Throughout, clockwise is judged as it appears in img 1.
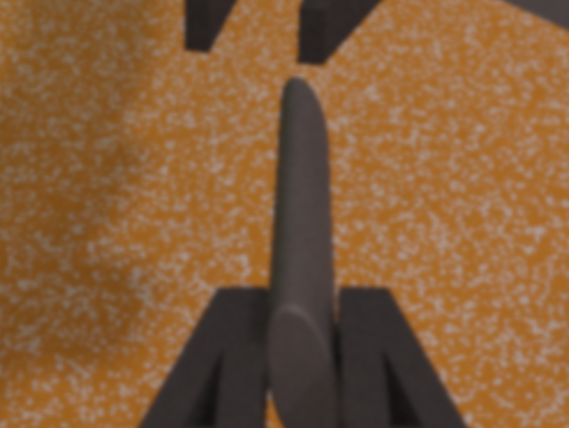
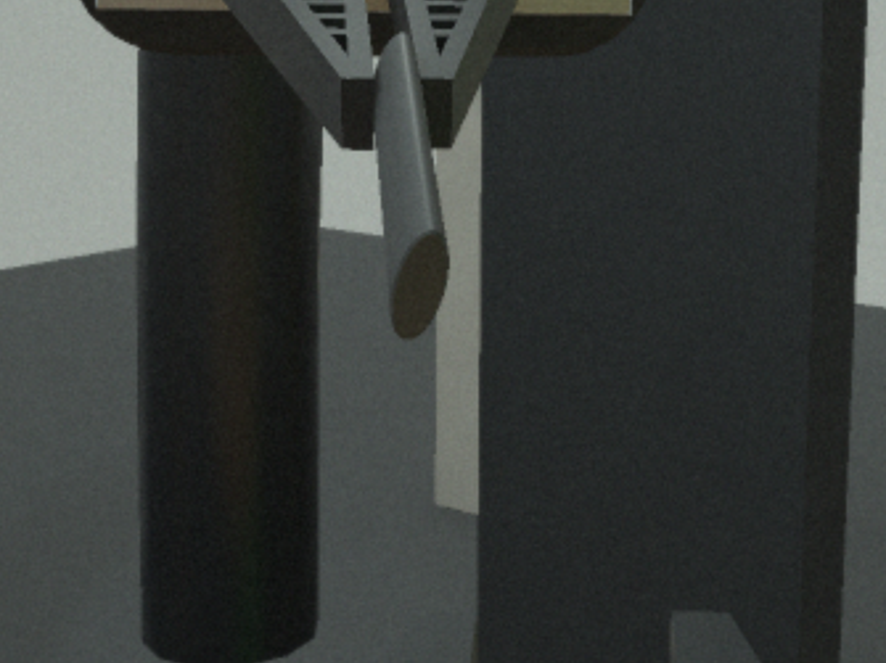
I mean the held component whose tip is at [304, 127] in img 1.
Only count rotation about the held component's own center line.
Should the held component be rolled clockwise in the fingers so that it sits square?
Yes
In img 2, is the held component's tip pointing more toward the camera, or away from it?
Toward
